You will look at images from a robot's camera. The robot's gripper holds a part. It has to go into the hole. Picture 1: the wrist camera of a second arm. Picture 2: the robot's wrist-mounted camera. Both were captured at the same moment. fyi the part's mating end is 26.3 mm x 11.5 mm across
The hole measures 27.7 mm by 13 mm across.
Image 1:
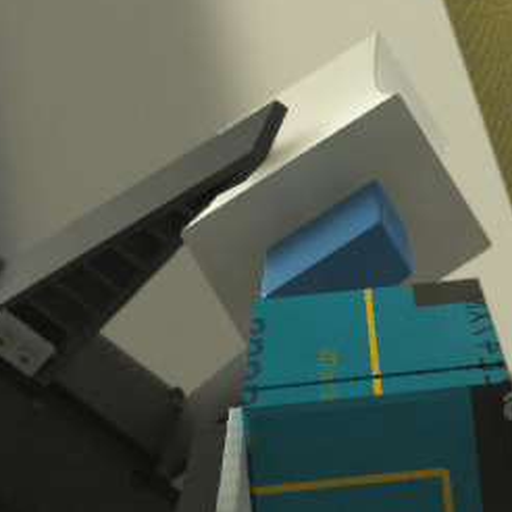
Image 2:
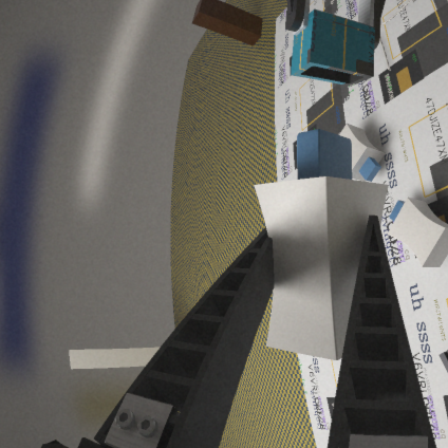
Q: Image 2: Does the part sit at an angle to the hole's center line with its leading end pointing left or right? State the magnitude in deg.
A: Left, 1°
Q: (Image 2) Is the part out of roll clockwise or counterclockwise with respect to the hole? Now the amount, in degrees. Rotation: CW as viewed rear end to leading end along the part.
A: Clockwise, 26°
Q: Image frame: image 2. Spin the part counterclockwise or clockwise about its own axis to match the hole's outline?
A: Counterclockwise
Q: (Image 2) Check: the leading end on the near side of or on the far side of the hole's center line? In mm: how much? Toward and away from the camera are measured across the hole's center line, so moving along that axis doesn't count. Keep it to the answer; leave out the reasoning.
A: Near side, 6.3 mm
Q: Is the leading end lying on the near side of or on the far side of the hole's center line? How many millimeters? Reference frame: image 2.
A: Near side, 6.3 mm
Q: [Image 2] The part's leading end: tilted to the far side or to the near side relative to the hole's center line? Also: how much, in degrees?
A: Far side, 2°
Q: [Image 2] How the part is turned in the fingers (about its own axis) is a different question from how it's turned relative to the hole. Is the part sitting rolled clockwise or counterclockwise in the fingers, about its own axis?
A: Counterclockwise
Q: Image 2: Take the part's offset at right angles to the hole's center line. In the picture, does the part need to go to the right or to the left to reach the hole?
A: It needs to go to the right.
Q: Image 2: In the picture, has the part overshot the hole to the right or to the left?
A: It has overshot to the left.
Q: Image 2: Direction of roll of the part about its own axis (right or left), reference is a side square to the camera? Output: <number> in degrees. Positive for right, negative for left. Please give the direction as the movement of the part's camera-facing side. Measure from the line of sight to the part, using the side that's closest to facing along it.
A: -34
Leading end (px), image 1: (337, 285)
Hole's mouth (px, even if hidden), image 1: (372, 352)
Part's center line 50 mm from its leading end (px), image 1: (334, 188)
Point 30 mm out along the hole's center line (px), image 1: (363, 258)
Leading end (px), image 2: (325, 135)
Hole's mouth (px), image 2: (332, 75)
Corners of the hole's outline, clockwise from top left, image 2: (299, 74), (312, 65), (365, 77), (349, 84)
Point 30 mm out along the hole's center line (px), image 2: (330, 138)
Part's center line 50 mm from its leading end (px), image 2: (328, 252)
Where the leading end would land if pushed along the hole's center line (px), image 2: (327, 70)
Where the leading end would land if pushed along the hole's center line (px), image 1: (342, 385)
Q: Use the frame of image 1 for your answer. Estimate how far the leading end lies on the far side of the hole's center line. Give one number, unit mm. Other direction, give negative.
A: 4.5
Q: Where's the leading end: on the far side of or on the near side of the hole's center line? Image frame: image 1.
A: Far side
